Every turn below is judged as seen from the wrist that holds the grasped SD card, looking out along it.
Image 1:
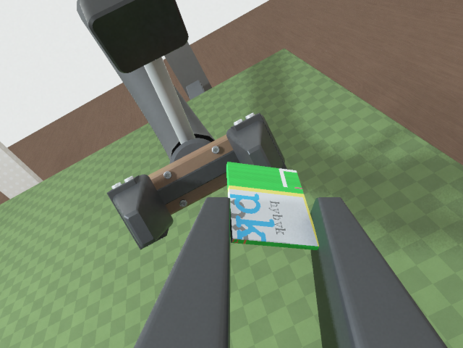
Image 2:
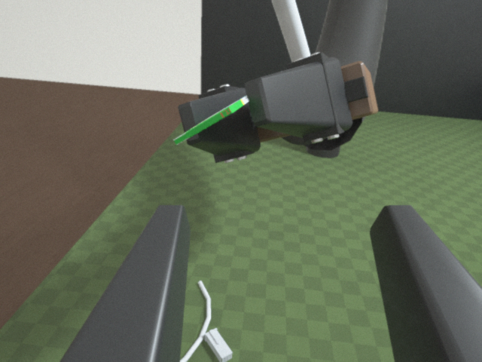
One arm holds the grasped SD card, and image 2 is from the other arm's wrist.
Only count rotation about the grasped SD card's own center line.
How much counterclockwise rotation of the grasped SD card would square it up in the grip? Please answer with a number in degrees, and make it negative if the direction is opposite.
12
